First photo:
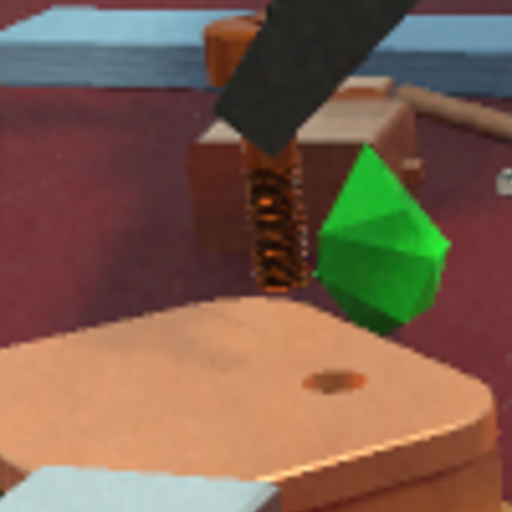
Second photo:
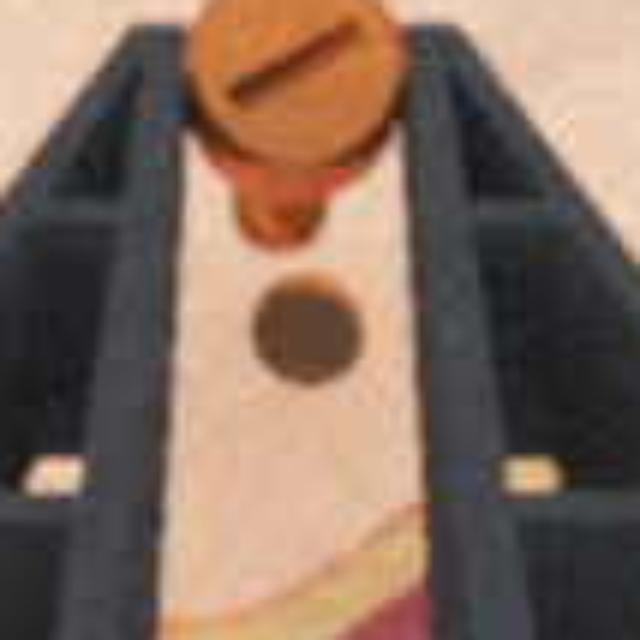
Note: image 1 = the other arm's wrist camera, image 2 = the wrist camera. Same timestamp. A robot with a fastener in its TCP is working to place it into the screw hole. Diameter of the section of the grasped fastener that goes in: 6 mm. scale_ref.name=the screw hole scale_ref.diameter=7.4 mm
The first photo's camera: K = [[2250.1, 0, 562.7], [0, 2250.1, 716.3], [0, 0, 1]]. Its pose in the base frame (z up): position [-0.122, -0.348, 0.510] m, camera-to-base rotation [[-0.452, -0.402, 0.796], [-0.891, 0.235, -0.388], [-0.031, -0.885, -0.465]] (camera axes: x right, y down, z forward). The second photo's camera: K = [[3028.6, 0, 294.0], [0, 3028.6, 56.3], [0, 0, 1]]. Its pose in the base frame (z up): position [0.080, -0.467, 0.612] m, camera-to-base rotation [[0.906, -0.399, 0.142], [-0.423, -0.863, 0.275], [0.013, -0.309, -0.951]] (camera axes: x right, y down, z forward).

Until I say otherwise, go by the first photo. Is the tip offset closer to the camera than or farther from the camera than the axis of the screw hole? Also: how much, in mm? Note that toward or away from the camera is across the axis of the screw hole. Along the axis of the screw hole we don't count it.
Closer, 1.5 mm
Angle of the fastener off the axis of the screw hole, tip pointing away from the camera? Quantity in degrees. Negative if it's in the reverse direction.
-1.5
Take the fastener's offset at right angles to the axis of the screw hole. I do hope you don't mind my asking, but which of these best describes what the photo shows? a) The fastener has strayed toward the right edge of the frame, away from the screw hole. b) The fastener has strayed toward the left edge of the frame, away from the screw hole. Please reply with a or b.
b
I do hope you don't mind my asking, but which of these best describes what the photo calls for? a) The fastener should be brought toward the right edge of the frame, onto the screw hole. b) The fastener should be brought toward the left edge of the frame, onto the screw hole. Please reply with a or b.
a
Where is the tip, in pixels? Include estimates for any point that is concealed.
(282,284)
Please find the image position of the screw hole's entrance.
(334,381)
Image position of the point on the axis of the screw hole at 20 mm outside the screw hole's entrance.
(320,202)
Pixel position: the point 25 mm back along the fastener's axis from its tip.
(259,43)
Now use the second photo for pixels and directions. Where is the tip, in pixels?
(278,208)
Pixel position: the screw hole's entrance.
(308,329)
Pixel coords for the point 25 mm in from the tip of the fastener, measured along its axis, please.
(295,77)
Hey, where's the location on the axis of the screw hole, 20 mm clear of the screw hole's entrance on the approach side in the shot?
(314,248)
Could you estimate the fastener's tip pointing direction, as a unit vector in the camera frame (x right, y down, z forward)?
[-0.04, 0.32, 0.95]
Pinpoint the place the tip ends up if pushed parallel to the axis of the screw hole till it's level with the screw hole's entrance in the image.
(276,258)
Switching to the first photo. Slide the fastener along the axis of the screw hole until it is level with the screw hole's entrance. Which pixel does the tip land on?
(292,389)
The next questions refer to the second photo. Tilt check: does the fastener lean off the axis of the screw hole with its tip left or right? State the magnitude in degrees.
Left, 1.5 deg
